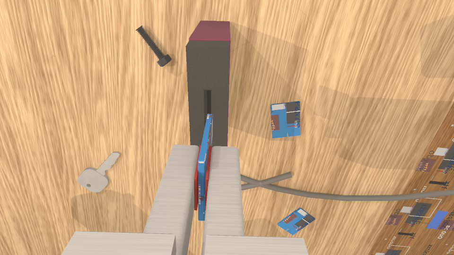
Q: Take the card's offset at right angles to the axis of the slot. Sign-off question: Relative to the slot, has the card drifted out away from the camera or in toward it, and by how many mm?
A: In toward the camera, 2 mm
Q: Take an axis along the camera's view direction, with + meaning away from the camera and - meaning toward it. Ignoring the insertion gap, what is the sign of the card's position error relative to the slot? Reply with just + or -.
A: -
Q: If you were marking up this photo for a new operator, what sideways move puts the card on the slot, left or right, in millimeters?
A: Left, 2 mm
